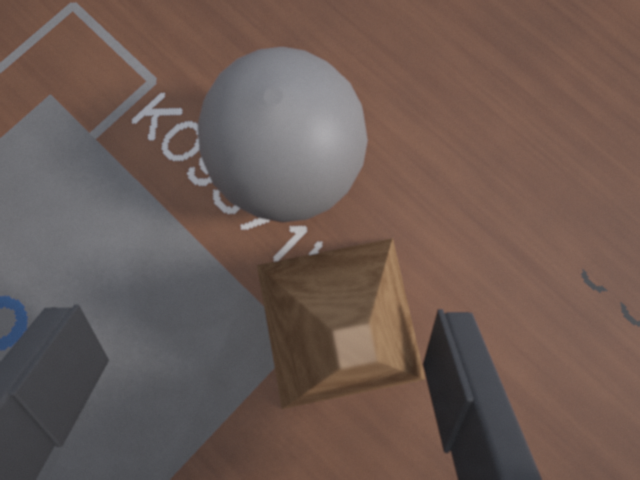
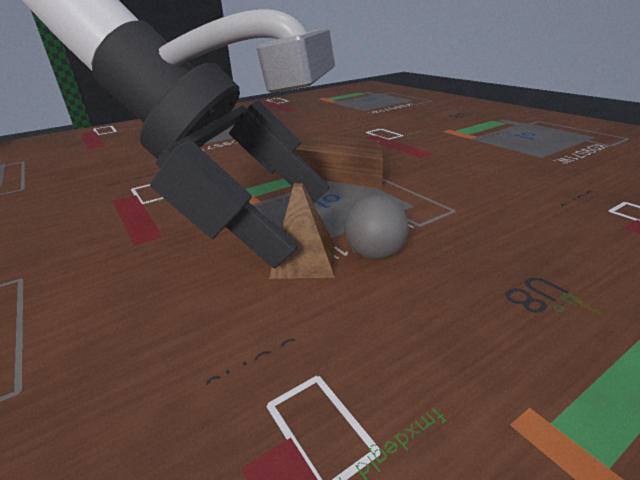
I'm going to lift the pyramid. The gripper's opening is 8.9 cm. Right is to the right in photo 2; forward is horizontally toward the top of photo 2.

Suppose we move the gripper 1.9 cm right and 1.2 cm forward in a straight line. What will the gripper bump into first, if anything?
The pyramid
